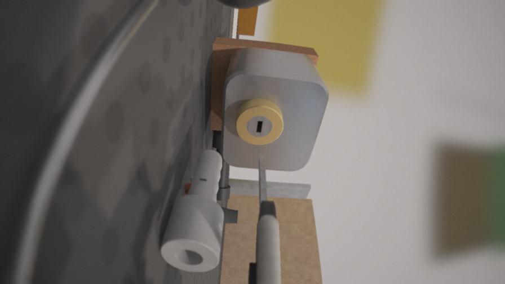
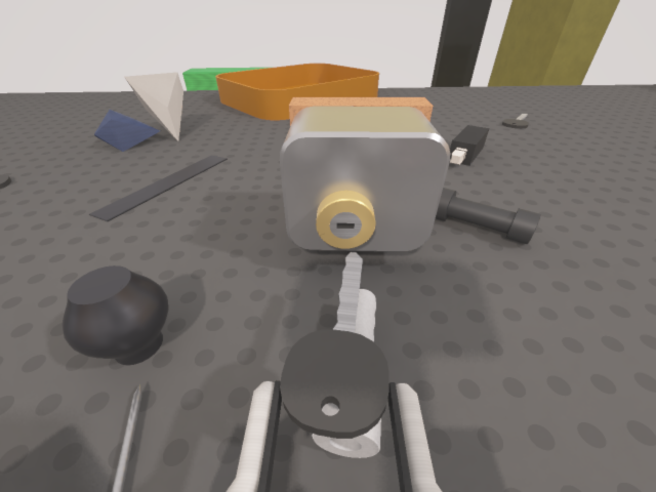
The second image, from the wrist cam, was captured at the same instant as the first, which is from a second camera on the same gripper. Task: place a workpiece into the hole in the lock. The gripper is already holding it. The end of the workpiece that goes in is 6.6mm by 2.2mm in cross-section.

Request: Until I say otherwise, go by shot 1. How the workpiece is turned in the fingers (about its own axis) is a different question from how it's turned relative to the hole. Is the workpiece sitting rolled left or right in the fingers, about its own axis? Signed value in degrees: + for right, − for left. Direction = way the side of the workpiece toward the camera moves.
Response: 0

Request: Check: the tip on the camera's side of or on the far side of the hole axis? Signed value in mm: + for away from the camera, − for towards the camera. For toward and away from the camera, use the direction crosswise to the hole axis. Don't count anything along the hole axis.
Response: +2.3

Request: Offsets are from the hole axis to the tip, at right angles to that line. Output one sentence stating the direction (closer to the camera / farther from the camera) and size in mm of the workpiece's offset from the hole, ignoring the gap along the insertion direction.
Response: The workpiece is 2.3 mm farther from the camera.

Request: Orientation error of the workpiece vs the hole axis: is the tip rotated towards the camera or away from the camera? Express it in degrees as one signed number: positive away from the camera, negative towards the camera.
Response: +7
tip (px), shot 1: (261, 157)
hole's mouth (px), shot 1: (259, 126)
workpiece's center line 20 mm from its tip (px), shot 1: (262, 187)
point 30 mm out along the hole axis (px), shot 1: (260, 170)
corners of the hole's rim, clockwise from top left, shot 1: (257, 120), (262, 121), (261, 132), (256, 132)
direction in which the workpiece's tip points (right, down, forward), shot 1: [0.01, -0.52, 0.86]
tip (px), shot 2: (353, 255)
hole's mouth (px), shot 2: (345, 225)
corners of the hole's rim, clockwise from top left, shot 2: (336, 222), (354, 223), (354, 228), (336, 228)
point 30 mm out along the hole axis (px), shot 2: (347, 278)
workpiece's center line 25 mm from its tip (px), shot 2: (344, 311)
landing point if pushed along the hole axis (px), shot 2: (351, 223)
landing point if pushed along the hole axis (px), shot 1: (261, 130)

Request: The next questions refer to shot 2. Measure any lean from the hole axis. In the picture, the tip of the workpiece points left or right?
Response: right

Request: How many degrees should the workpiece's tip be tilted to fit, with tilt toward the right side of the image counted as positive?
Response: -7°
